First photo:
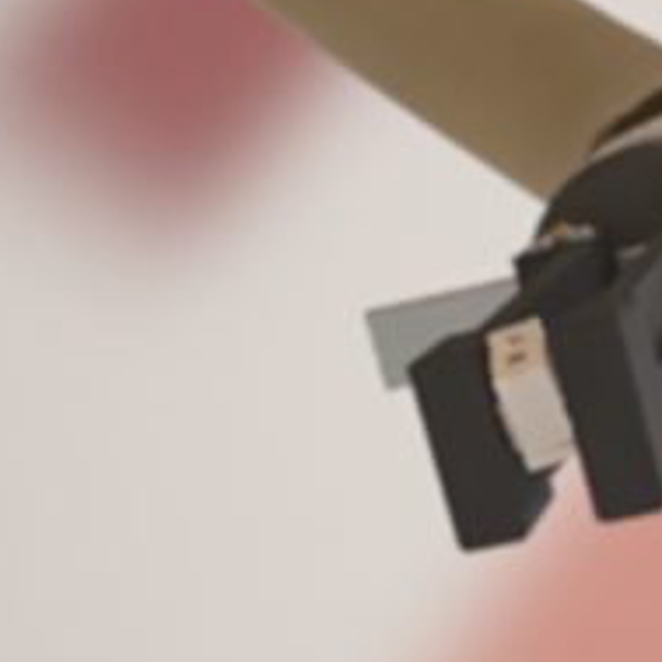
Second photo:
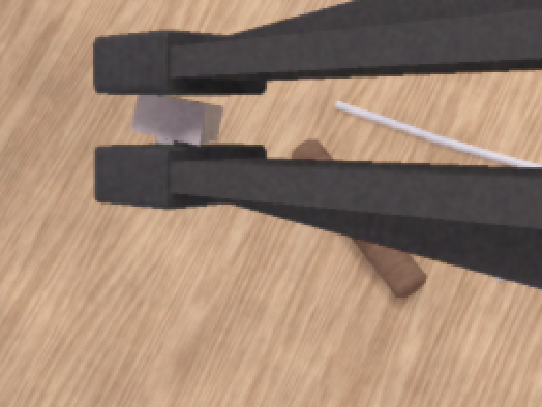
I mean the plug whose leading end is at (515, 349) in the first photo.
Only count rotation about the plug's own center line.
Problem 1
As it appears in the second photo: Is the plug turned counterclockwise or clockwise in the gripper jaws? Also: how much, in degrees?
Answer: clockwise, 11°

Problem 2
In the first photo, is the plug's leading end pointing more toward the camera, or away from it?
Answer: toward

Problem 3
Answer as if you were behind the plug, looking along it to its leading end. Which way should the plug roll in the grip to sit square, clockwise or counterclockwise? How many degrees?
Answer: counterclockwise, 11°

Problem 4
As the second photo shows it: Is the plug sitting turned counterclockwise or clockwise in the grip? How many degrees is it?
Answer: clockwise, 11°
